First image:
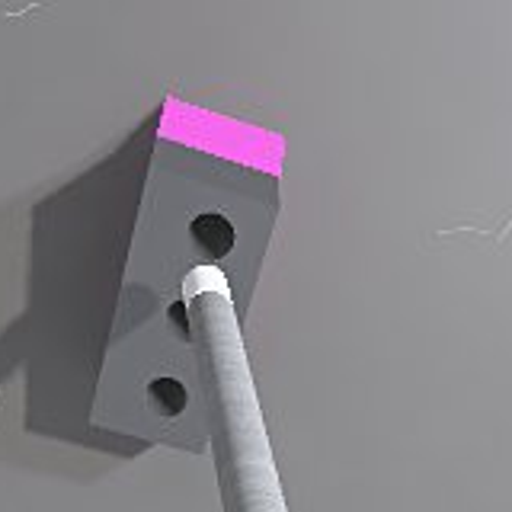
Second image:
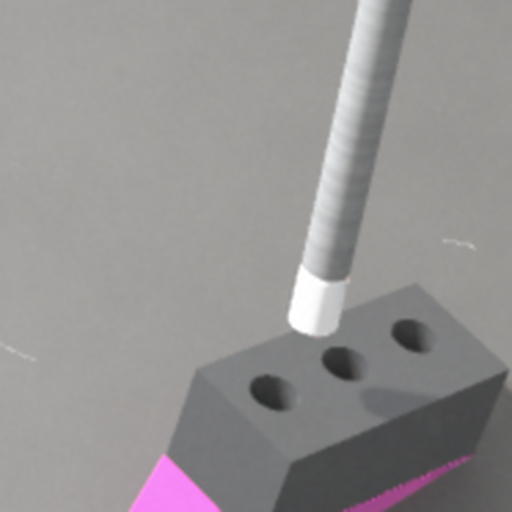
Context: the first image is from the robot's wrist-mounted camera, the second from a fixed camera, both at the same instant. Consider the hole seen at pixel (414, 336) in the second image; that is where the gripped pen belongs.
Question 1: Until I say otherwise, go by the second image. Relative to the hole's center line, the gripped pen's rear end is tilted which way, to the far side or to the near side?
Far side
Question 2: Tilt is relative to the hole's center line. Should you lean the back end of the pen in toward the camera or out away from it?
toward
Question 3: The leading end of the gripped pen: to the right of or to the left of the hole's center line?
Left
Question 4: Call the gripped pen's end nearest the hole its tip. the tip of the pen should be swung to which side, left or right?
left
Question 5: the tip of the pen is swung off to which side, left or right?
right
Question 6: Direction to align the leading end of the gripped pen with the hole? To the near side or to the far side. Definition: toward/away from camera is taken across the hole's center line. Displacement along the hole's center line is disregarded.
Far side
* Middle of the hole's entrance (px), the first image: (166, 397)
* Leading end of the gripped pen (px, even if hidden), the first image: (204, 285)
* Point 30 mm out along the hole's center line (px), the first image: (157, 453)
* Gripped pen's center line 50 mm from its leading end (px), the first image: (227, 389)
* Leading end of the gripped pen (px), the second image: (313, 325)
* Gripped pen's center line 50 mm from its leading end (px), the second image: (358, 124)
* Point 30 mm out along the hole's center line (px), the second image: (456, 234)
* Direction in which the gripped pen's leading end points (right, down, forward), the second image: [-0.15, 0.84, 0.52]
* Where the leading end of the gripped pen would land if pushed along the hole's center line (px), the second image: (291, 383)
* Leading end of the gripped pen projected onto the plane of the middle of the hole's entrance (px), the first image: (207, 259)
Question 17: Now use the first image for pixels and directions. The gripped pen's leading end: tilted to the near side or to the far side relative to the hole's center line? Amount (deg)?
Near side, 1°
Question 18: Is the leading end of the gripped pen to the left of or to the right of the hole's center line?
Right
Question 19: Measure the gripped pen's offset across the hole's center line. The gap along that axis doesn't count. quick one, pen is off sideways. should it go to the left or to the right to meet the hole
to the left
